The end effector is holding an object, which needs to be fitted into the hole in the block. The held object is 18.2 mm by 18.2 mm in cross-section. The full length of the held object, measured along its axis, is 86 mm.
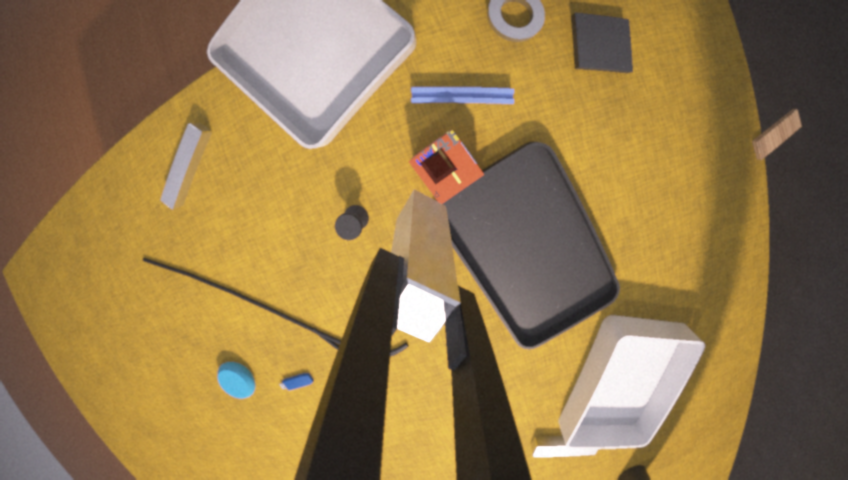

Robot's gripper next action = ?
Tilt the object's tail end 3° left and 8° toward the top of the picture, pivoting on its leading end. Roll it 24° clockwise, as seen from its tail end. Move the object 7.9 mm right and 13.6 mm toward the top of the picture. Then guide it straight in.
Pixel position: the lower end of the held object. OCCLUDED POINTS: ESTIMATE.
(421, 211)
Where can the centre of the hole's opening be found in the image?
(438, 166)
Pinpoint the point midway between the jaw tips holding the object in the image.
(423, 276)
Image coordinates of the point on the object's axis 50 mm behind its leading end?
(420, 258)
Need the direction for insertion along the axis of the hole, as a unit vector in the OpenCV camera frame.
[0.05, -0.31, 0.95]
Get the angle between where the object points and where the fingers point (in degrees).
0°
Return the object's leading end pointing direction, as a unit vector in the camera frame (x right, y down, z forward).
[0.00, -0.43, 0.90]
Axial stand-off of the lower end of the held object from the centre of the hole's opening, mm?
Hard to tell from nearly end-on: probably 80 to 107 mm. A side view would settle it.
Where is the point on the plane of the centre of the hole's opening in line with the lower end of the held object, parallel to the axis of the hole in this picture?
(427, 184)
